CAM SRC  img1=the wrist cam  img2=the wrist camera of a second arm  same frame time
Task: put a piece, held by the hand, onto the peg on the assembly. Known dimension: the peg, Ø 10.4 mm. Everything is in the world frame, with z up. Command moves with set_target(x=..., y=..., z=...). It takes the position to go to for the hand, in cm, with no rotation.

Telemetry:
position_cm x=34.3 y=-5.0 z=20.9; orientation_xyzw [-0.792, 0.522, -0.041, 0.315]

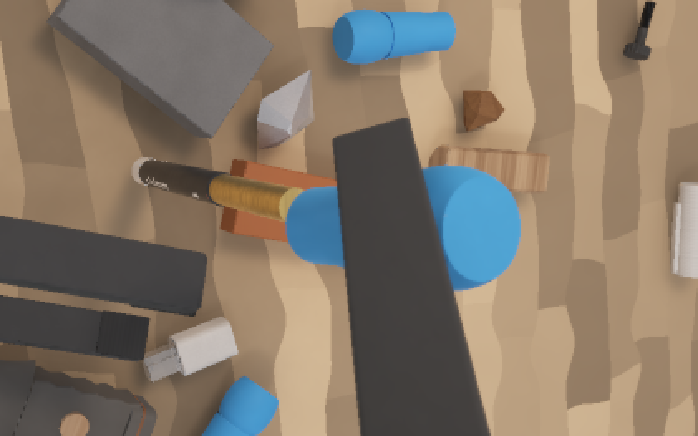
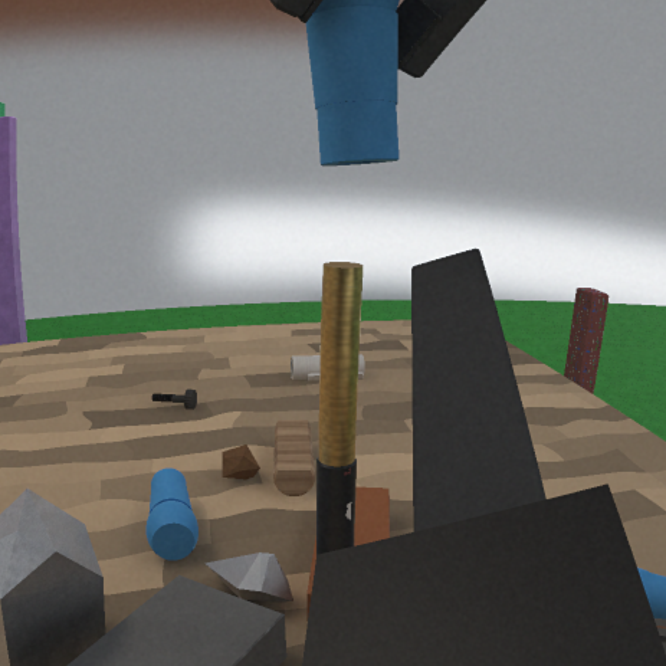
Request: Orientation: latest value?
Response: [-0.792, 0.522, -0.041, 0.315]
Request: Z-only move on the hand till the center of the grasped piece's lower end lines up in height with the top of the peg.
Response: set_target(x=34.3, y=-5.0, z=18.2)
